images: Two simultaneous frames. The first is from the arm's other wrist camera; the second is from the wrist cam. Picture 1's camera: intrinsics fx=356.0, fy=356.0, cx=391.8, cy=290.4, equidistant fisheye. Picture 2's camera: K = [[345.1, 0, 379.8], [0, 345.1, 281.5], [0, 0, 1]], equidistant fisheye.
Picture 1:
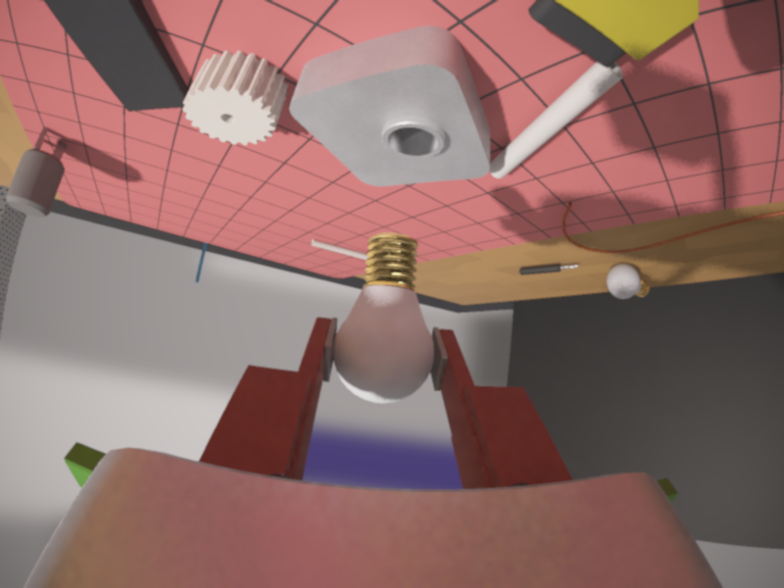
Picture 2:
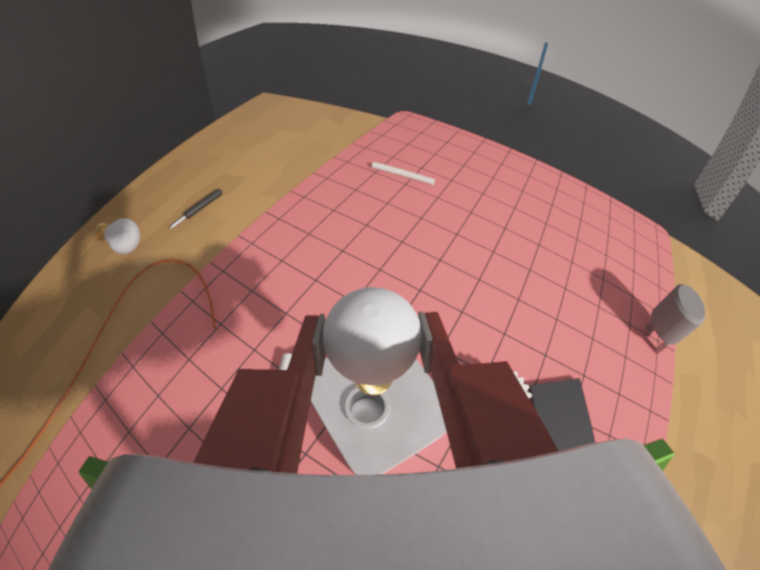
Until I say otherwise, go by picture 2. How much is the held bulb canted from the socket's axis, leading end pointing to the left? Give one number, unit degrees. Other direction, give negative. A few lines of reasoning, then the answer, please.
Leading end at (373, 376)
50 mm back along its center line: (371, 314)
If it were straight, that would be at (377, 314)
The difference has a component of 6.2 px to the left
At about 3.51 px/mm, that's 6.2 / 3.51 = 1.8 mm
Its tail end leans asin(1.8 / 50) = 2° that way, so its leading end points to the right
So: -2
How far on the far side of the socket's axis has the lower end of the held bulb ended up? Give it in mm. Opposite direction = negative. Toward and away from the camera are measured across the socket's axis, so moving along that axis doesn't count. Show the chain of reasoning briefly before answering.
Picture 2: leading end at (373, 376), socket at (367, 406)
Picture 1: leading end at (393, 240), socket at (412, 142)
Let g be the gap along the axis, d the offset away from picture 2's camera, and s the offset to the right in picture 2
s ≈ 2.1 mm
In picture 2 it looks 12.4 mm out along the axis: 0.27 g + 0.96 d - 0.02 s = 12.4
In picture 1 it looks 32.7 mm out along the axis: 0.82 g + 0.57 d - 0.09 s = 32.7
Solving: g = 38.7 mm, d = 2.1 mm
So: 2.1
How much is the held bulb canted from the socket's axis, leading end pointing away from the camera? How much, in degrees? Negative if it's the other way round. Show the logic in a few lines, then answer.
Leading end at (373, 376)
50 mm back along its center line: (371, 314)
If it were straight, that would be at (377, 314)
The difference has a component of 0.1 px nearer to the camera
At about 3.01 px/mm, that's 0.1 / 3.01 = 0.0 mm
Its tail end leans asin(0.0 / 50) = 0° that way
So: 0
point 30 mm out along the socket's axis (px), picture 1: (403, 215)
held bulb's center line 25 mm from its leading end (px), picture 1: (386, 316)
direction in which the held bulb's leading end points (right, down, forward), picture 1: [0.09, -0.98, 0.19]
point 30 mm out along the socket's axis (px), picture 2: (367, 387)
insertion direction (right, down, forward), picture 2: [-0.04, 0.59, 0.81]
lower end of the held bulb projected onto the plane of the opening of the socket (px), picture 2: (371, 402)
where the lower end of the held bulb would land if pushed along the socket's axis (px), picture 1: (405, 144)
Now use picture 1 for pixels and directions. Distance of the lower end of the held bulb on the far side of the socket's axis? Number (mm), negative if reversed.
1.8
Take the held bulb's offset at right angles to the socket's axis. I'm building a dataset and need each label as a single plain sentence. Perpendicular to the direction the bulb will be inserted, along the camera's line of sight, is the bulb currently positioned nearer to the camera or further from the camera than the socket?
It is positioned further from the camera.
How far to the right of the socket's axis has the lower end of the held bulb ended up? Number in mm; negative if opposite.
-2.4
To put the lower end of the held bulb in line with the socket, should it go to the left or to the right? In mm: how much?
2.4 mm right
